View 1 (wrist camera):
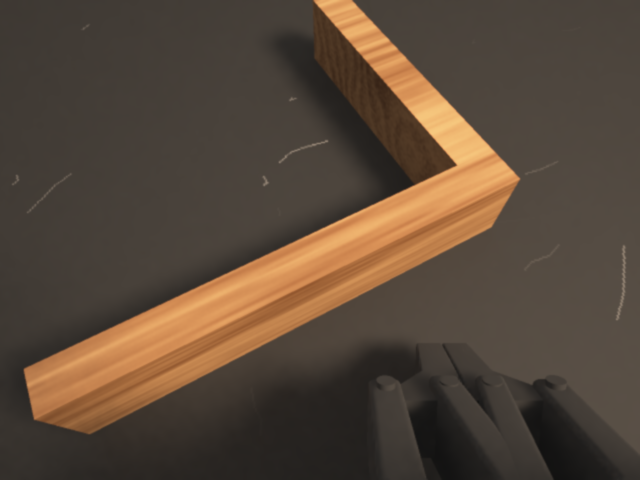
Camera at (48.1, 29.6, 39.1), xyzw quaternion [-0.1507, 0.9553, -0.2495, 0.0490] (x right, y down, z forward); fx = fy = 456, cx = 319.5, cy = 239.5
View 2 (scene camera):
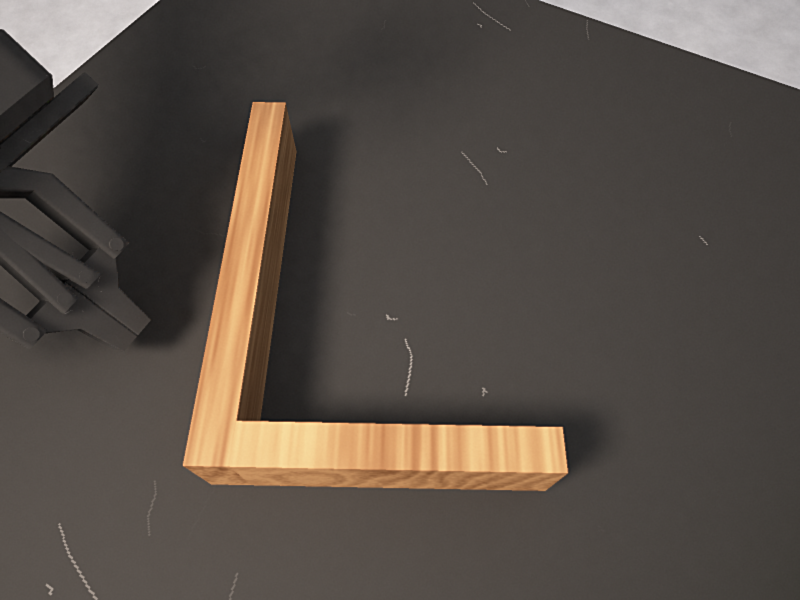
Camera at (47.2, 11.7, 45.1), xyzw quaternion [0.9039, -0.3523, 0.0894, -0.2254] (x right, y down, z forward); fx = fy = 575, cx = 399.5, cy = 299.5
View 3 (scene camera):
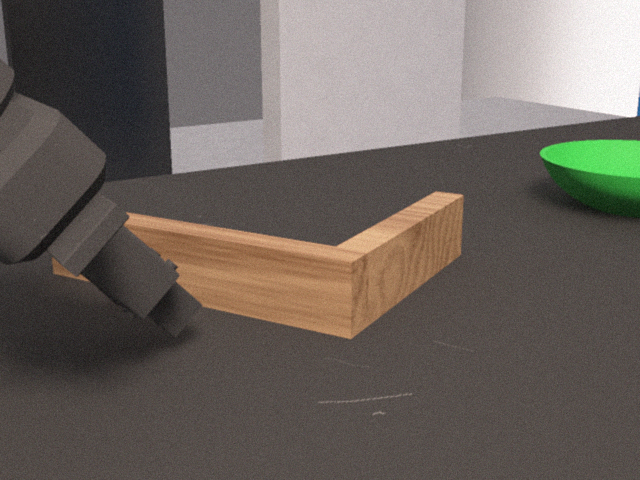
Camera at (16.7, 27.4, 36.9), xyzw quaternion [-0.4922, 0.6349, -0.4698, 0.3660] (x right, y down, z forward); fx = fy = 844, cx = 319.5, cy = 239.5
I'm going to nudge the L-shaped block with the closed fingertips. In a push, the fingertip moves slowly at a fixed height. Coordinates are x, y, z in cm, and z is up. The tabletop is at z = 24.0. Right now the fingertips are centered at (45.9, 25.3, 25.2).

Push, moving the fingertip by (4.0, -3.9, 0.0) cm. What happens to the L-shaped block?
It slides along with almost no turn.
